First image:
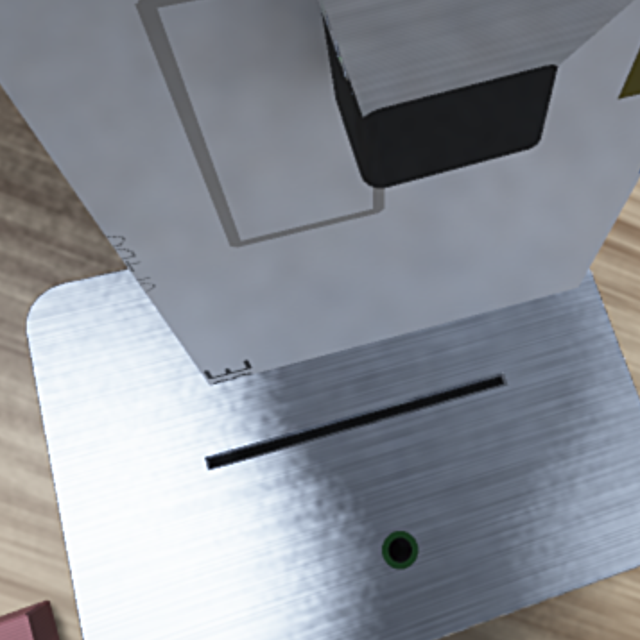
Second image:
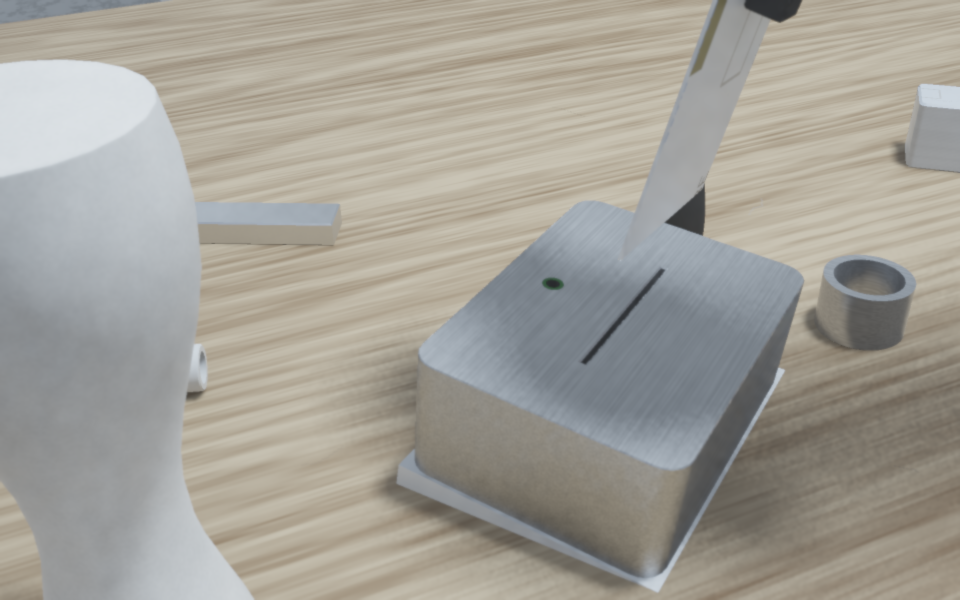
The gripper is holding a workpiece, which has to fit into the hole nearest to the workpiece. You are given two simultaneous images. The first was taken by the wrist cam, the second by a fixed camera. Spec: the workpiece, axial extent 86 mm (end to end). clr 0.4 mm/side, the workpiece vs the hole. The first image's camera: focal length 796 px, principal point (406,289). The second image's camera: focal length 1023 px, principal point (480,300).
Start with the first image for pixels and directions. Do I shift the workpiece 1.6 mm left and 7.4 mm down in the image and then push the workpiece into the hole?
No. Tilt the workpiece's back end 7° right and 6° down in the image, pivoting on its tip. Then make that move, and guide it straight in.
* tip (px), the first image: (399,332)
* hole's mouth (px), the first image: (362,419)
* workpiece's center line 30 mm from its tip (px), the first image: (404,234)
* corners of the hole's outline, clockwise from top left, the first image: (211,457), (498,376), (501,384), (214,466)
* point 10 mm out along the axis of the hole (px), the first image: (368,410)
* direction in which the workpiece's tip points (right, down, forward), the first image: [-0.03, 0.40, 0.92]
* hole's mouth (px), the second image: (626,311)
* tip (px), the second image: (663,221)
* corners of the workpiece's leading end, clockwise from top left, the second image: (620,257), (697,189), (700,191), (623,258)
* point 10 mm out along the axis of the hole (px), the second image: (631,282)
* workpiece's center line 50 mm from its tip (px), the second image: (734,37)
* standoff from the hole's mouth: 33.7 mm
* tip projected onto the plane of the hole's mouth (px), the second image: (642,326)
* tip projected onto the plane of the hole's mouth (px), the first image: (372,378)
